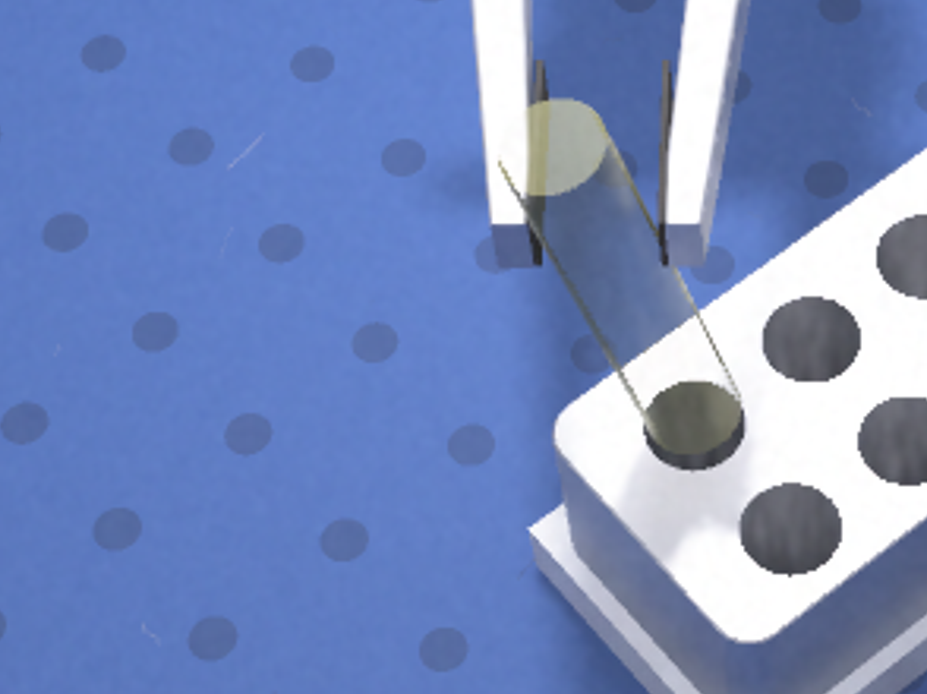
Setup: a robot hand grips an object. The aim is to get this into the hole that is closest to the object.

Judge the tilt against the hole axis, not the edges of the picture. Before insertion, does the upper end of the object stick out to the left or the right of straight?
left
